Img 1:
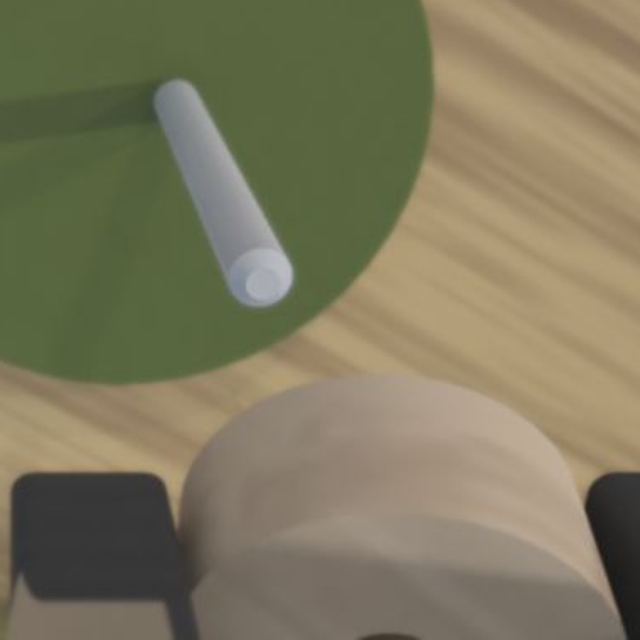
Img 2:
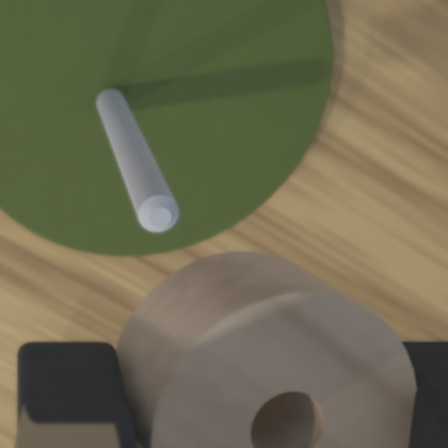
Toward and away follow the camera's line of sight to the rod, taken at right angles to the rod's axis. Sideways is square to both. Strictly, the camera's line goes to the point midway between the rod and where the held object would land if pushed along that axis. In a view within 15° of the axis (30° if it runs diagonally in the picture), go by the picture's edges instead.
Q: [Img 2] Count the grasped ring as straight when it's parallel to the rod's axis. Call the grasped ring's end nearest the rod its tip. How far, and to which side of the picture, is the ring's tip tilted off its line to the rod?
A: 13° to the left

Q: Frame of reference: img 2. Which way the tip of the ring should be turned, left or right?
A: It should be turned to the right.

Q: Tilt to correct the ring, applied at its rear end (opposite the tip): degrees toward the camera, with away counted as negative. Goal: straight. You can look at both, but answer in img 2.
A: -5°
